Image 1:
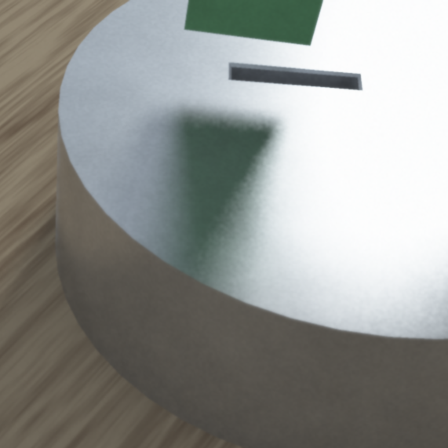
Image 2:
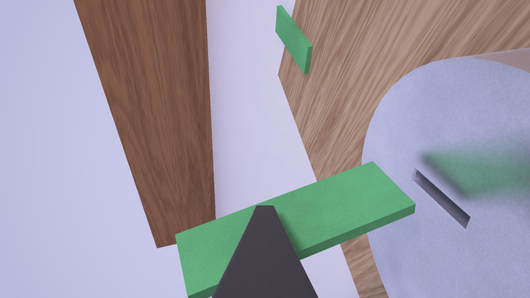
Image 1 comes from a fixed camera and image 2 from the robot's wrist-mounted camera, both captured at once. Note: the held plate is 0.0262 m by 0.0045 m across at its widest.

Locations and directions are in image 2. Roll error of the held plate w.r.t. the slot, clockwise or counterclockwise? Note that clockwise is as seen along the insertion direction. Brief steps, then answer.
Across its tip, its midline runs from [372, 165] to [415, 208]
Matched to the slot, that would run from [372, 166] to [415, 207]
So it's rolled about 2° clockwise
Final answer: clockwise
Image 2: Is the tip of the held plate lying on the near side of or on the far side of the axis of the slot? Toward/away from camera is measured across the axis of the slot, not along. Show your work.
Image 2: tip at [392, 185], slot at [437, 197]
Image 1: tip at [247, 31], slot at [295, 76]
Let g be the gap along the axis, d the offset away from image 2's camera, and s the offset downward in image 2
s ≈ -7.8 mm
In image 2 it looks 13.3 mm out along the axis: 0.8 g + 0.59 d + 0.02 s = 13.3
In image 1 it looks 7.5 mm out along the axis: 0.83 g - 0.44 d - 0.33 s = 7.5
Solving: g = 10.5 mm, d = 8.6 mm
Final answer: far side
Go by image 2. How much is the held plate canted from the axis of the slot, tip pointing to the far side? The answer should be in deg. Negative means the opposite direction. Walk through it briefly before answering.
If it were straight, the held plate would be seen about 59° from end-on
It's seen about 64° from end-on
Its back end leans 64 - 59 = 5° to the far side, so its tip points to the near side
Final answer: -5
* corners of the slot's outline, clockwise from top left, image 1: [231, 64], [358, 74], [360, 89], [231, 78]
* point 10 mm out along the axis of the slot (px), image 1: [303, 36]
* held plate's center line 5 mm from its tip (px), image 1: [251, 12]
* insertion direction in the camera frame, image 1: [-0.02, 0.70, 0.72]
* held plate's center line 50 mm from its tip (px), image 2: [266, 234]
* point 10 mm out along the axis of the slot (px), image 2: [413, 203]
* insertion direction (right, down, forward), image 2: [0.96, -0.17, 0.24]
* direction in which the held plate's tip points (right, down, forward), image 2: [0.93, -0.32, 0.18]
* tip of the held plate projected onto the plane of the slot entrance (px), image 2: [416, 179]
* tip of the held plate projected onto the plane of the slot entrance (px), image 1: [240, 73]
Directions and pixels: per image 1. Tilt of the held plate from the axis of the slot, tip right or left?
left
